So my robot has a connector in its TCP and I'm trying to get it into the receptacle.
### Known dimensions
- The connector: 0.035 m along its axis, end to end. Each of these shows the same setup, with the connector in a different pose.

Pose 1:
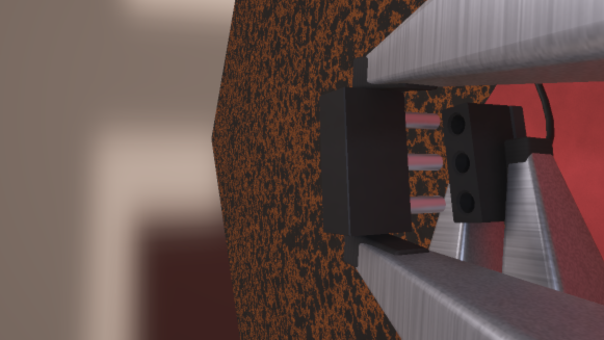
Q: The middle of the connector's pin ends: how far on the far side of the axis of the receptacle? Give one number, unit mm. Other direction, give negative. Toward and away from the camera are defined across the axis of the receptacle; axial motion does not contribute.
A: -2.7
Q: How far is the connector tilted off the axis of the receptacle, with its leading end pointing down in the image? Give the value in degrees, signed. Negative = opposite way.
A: 0
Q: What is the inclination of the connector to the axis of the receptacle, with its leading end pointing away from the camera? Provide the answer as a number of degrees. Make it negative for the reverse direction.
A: 3
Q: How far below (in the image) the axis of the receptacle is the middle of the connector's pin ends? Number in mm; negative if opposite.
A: -0.2
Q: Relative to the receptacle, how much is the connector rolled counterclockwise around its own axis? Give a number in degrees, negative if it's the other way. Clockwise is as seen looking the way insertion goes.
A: -3
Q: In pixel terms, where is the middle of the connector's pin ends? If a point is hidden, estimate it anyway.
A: (437, 162)
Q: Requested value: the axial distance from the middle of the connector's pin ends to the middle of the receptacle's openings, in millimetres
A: 11.3 mm

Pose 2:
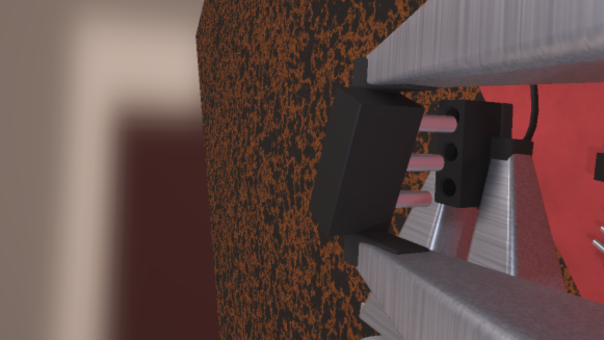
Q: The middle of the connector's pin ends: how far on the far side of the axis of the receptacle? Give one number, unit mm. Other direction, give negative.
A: -15.9
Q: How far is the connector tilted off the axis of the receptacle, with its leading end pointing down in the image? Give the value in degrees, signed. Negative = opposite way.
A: 0
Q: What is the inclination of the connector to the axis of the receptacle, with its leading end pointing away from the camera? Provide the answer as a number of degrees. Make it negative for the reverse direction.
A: -2
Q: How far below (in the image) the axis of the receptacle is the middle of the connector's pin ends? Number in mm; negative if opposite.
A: 3.2
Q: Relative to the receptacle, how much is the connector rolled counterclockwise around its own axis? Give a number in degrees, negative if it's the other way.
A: -21
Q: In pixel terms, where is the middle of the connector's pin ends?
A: (438, 162)
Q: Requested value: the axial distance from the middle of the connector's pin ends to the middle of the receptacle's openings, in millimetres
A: 19.8 mm

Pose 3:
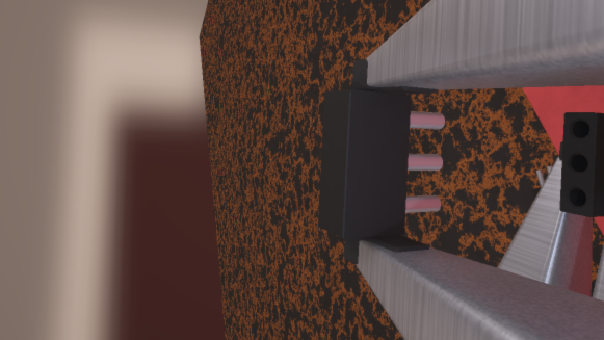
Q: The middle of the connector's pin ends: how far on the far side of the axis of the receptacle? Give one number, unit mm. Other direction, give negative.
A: 0.0
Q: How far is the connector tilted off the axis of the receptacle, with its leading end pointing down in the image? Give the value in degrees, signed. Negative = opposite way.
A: 0
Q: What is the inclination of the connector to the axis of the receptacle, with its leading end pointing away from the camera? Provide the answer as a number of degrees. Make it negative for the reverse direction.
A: 0
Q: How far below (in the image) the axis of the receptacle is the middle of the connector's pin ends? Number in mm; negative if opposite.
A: 0.0
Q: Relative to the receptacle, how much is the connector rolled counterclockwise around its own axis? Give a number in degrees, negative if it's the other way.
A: 0
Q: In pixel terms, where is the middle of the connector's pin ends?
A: (437, 162)
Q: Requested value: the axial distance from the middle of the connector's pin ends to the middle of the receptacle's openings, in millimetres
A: 64.6 mm

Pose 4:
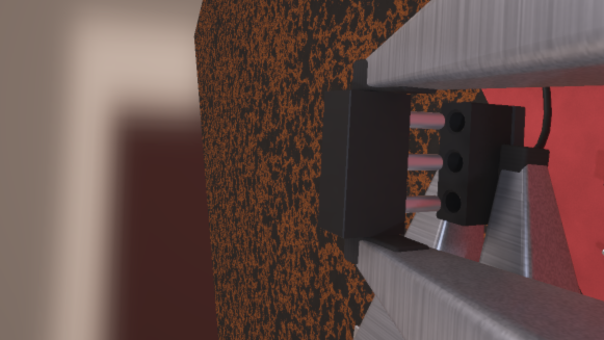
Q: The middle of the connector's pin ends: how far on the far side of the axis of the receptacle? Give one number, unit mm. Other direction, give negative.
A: 0.0
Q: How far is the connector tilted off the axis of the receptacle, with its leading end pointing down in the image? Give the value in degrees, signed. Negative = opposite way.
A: 0
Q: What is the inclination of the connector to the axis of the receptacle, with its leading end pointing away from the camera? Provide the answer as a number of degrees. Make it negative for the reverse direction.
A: 0
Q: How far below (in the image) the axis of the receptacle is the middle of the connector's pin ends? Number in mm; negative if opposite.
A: 0.0
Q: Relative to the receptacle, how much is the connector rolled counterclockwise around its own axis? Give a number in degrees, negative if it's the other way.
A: 0
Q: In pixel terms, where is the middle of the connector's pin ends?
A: (437, 162)
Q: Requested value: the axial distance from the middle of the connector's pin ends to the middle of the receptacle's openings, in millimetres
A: 6.3 mm

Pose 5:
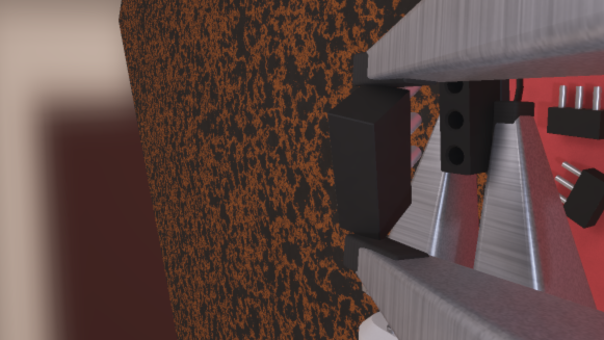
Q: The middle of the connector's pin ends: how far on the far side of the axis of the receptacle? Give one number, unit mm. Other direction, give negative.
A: -2.6
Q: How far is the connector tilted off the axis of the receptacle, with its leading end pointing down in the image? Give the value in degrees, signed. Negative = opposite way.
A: -25
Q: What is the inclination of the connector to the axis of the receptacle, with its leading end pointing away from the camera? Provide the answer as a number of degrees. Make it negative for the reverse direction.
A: 11
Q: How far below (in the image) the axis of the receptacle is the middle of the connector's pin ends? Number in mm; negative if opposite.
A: -1.5
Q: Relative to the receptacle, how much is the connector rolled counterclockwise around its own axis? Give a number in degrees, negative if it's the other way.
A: -16
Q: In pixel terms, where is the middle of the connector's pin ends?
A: (414, 119)
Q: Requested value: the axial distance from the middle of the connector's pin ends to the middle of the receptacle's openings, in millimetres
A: 22.1 mm
